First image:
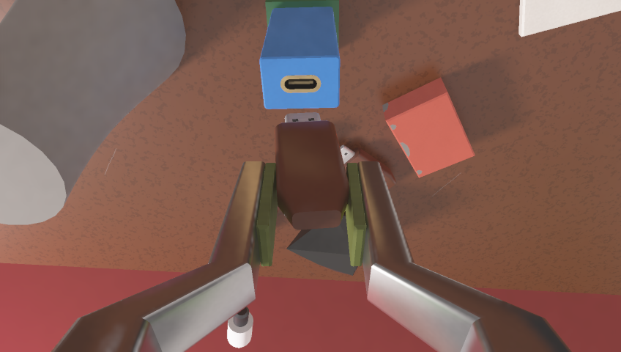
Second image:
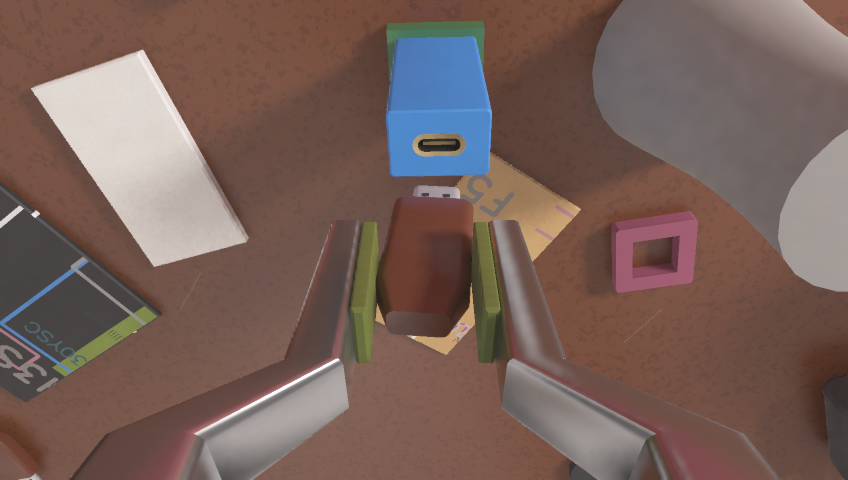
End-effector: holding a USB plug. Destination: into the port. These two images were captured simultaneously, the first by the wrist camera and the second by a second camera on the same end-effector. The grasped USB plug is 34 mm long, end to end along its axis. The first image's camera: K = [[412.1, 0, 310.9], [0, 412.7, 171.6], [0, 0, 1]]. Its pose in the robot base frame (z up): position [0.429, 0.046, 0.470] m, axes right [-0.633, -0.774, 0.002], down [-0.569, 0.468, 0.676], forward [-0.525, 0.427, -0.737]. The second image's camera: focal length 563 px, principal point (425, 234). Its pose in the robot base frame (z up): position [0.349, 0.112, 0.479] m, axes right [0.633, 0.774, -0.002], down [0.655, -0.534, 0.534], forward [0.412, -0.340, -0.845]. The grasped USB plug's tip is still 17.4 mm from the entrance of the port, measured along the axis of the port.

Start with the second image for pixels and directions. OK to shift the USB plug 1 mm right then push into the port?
Not yet. Tilt the USB plug's rear end 5.1 degrees right and 2.0 degrees away from the camera, pivoting on its tip. Then make that move, and slide it straight in.

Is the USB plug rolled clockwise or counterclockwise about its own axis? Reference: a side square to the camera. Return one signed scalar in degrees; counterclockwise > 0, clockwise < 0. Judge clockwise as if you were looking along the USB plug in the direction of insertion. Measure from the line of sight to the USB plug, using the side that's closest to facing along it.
6.2
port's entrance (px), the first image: (300, 84)
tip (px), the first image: (302, 116)
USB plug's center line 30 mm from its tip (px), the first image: (314, 205)
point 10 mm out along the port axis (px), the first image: (299, 101)
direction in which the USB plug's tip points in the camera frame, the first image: [-0.09, -0.63, 0.77]
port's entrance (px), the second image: (439, 145)
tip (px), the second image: (437, 191)
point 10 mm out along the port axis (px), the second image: (440, 170)
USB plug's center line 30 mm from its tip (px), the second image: (420, 305)
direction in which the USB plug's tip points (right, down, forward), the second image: [0.09, -0.58, 0.81]
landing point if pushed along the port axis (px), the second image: (435, 144)
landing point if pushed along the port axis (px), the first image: (303, 84)

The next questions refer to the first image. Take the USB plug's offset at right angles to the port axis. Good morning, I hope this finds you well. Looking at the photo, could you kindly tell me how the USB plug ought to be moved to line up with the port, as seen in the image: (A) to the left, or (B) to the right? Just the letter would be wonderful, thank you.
A

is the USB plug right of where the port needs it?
yes
